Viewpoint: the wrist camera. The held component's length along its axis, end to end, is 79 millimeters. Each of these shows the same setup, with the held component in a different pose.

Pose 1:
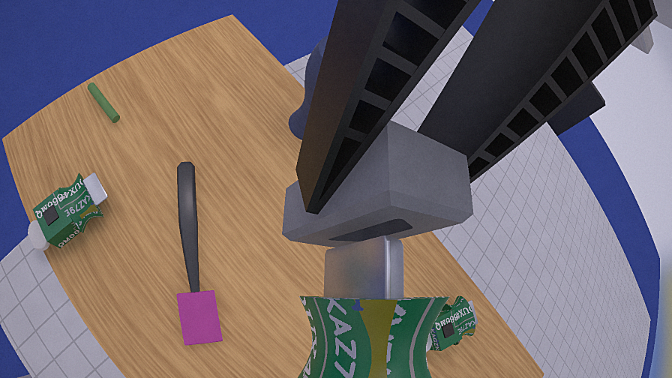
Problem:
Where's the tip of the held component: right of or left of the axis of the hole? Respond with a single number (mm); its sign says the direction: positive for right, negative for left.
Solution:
-1.6
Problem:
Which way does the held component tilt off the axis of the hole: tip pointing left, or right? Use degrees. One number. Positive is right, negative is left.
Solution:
-1
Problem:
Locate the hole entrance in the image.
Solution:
(371, 233)
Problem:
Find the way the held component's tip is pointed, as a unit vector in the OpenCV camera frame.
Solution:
[0.02, -0.95, 0.33]

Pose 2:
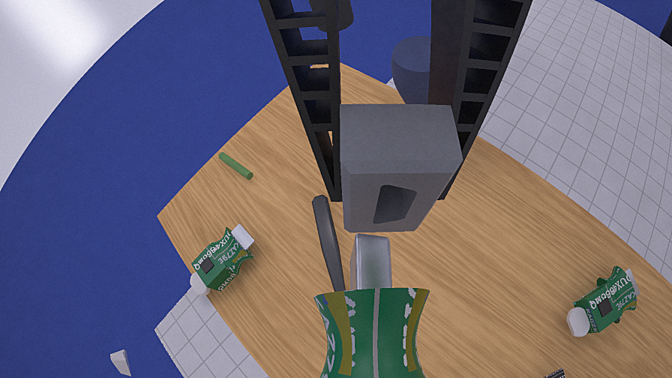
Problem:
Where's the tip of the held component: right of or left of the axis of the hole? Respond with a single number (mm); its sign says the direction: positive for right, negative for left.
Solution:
-6.8
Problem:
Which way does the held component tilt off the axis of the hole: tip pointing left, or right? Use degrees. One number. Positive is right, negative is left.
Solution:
0
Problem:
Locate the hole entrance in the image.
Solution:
(393, 207)
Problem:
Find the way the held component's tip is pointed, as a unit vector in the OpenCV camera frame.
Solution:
[-0.01, -0.91, 0.40]

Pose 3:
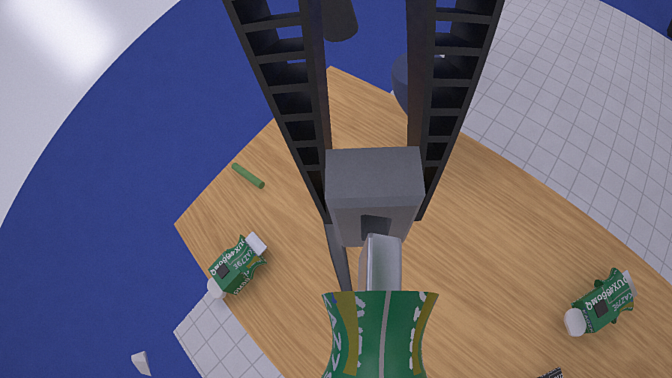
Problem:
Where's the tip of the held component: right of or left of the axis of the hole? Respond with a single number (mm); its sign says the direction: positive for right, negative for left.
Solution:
0.7
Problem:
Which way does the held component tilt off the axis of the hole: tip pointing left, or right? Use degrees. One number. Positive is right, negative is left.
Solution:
3
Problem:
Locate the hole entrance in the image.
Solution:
(375, 229)
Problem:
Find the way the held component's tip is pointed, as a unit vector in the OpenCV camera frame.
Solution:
[0.05, -0.92, 0.39]

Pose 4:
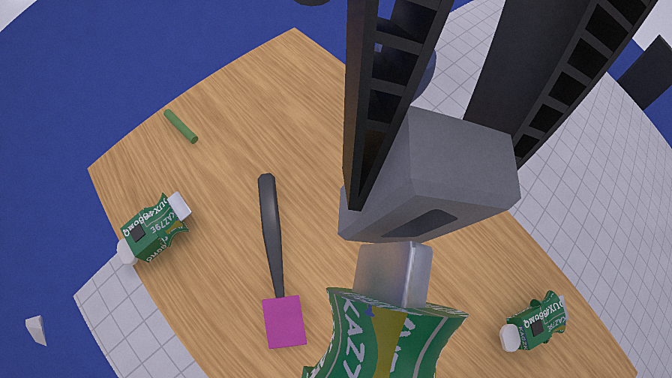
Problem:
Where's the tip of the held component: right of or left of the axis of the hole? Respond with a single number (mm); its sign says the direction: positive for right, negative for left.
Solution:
-5.1
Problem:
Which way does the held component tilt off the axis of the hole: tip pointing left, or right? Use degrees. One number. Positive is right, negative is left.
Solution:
7
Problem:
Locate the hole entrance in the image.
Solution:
(419, 227)
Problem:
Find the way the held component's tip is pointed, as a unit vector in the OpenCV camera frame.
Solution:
[0.17, -0.96, 0.24]

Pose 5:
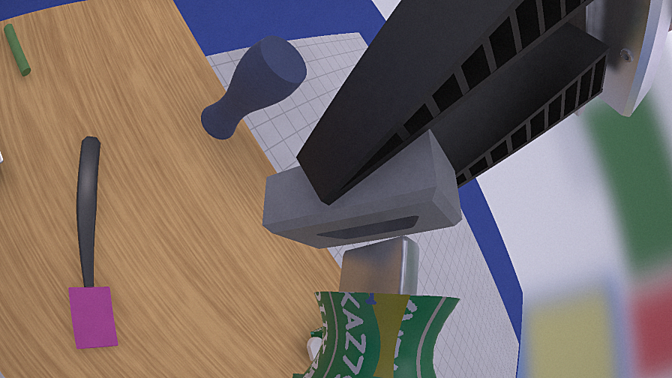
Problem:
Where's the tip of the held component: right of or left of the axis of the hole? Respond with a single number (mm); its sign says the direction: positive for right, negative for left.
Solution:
2.8
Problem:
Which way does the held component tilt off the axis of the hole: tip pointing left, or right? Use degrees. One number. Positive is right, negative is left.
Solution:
7
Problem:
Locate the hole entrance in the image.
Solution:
(370, 230)
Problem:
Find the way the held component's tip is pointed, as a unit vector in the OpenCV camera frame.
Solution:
[0.12, -0.92, 0.38]
